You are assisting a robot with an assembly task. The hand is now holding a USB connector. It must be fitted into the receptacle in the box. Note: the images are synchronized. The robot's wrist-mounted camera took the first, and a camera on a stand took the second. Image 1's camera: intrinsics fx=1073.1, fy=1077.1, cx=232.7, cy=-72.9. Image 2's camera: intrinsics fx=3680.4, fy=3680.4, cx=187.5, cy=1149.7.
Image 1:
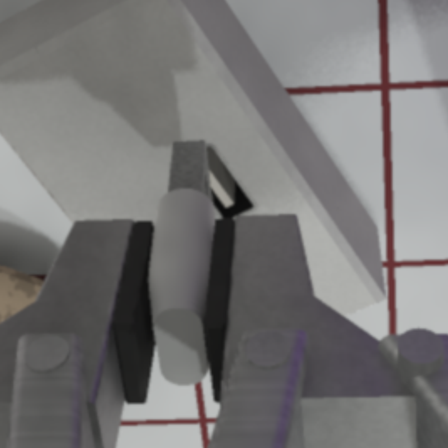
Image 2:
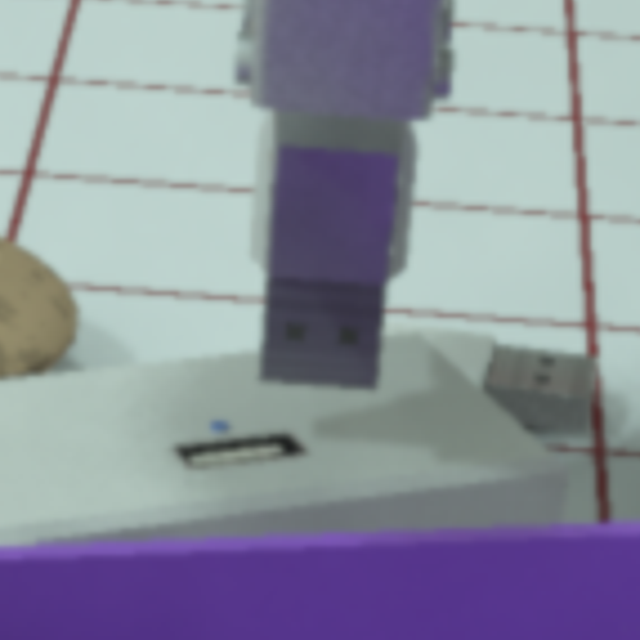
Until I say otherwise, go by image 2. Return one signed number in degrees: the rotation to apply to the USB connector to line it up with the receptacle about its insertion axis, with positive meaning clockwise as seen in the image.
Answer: -26
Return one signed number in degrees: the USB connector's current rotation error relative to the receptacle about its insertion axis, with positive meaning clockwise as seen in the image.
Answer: 26
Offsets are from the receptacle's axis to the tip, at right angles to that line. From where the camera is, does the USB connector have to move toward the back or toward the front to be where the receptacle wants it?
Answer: front
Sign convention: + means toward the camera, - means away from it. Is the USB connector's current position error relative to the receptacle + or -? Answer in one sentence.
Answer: The error is -.
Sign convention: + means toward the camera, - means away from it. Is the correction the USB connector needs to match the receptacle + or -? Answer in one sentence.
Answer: The correction is +.
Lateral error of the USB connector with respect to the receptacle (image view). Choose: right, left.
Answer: Right
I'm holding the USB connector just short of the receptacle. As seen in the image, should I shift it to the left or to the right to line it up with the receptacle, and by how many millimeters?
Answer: To the left, 7.3 mm
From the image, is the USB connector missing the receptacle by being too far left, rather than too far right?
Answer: No
